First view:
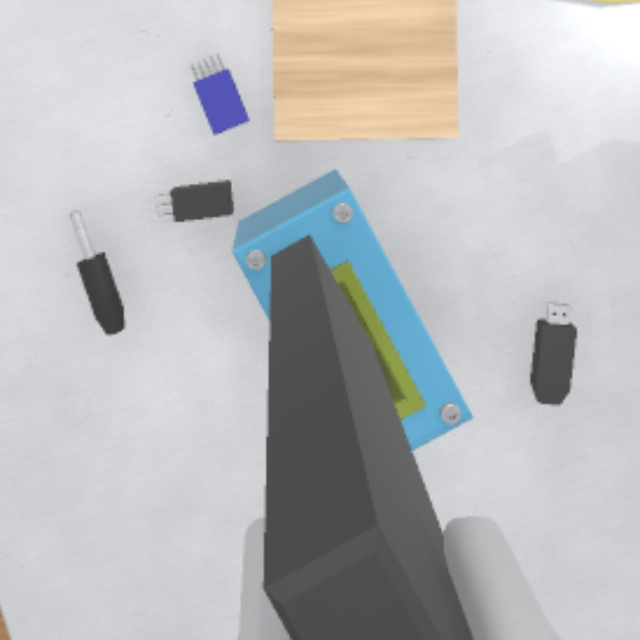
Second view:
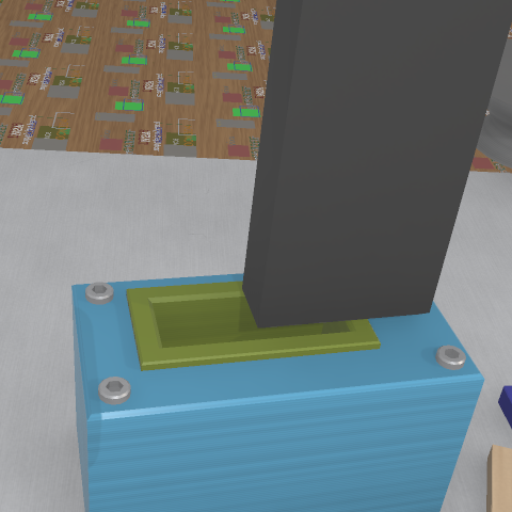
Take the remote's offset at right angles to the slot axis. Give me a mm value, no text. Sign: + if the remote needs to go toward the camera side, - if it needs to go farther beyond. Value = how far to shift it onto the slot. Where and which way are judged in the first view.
-18
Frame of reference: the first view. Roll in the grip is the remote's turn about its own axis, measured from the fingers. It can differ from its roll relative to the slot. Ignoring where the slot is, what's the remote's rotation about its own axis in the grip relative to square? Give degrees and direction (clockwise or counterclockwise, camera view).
29° counterclockwise
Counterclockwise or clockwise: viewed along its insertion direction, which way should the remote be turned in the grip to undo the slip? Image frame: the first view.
It should be turned clockwise in the grip.
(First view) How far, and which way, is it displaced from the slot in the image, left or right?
5 mm left
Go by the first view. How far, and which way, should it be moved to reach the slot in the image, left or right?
5 mm right
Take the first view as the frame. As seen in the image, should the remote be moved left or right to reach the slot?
Right
